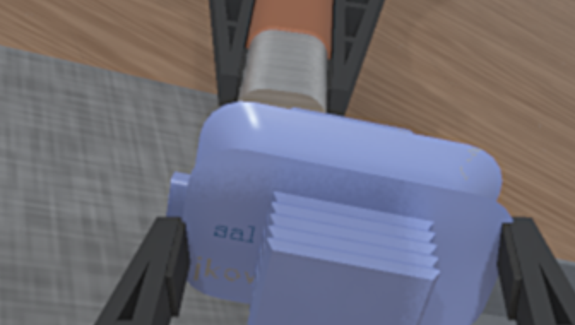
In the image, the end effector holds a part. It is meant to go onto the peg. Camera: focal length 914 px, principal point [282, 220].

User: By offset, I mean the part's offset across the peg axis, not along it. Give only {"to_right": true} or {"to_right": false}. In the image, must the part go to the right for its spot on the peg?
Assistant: {"to_right": false}

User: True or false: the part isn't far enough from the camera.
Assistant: True

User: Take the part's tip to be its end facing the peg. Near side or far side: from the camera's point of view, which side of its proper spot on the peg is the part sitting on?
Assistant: Near side

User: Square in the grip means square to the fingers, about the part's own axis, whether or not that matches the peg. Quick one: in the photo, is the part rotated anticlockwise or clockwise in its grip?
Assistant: It's rotated clockwise in its grip.

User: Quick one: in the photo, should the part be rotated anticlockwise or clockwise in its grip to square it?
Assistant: It should be rotated anticlockwise in its grip.

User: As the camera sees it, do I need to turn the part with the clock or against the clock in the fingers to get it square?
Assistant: against

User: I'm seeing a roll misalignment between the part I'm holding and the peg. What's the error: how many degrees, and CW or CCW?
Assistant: 4° CW

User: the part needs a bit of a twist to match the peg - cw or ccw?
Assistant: ccw

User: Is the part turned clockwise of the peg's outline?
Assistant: Yes.
